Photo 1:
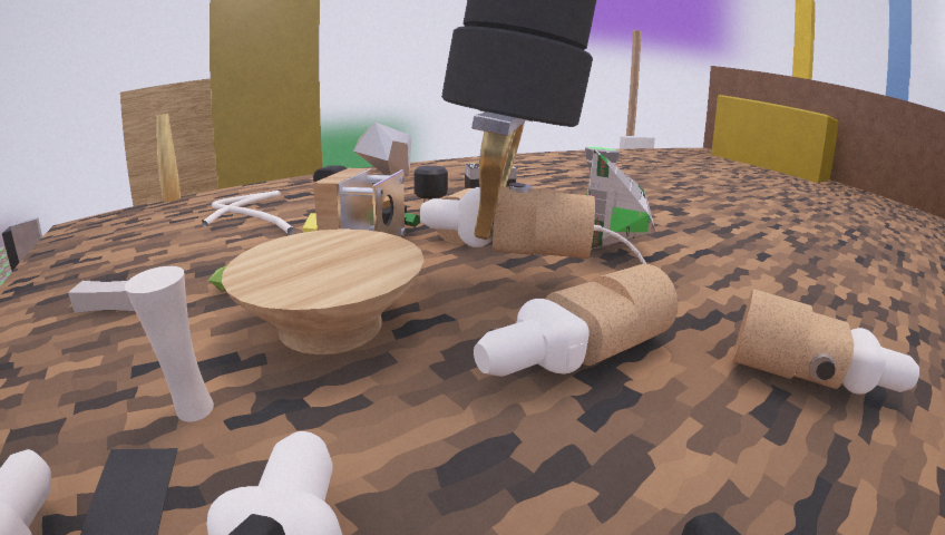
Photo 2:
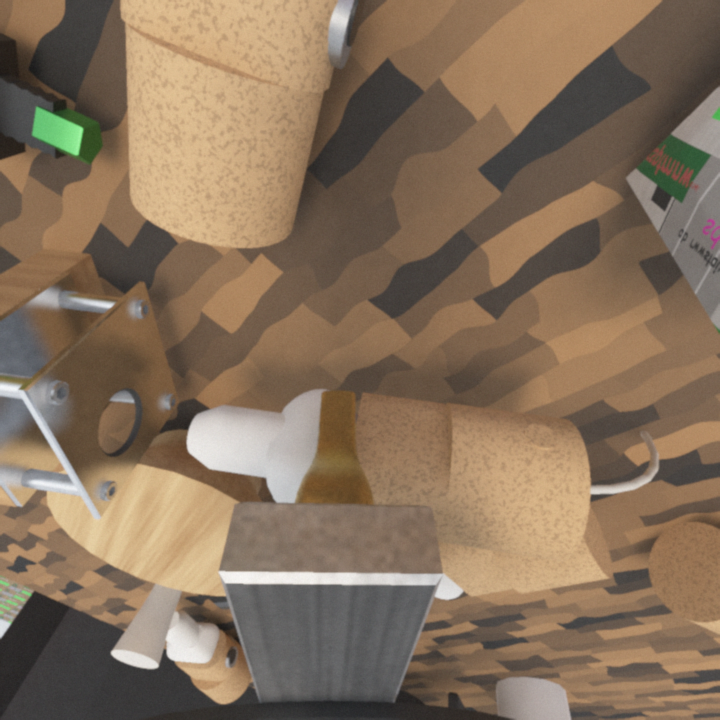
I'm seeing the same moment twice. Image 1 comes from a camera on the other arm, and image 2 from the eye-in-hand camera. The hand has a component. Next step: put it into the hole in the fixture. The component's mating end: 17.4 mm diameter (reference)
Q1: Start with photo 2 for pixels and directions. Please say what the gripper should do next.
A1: It's lined up and straight, so push it straight in.
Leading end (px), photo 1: [422, 212]
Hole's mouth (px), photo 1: [388, 210]
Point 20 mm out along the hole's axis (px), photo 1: [419, 212]
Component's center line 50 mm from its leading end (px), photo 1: [508, 219]
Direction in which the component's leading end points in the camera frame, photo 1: [-0.98, -0.10, 0.17]
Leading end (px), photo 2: [197, 433]
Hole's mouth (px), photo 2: [122, 422]
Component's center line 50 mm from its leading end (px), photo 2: [378, 460]
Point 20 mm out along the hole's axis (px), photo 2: [191, 432]
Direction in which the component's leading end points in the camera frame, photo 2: [-0.99, -0.13, 0.07]
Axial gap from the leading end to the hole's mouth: 21.7 mm
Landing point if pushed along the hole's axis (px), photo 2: [122, 422]
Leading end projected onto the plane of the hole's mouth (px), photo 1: [388, 210]
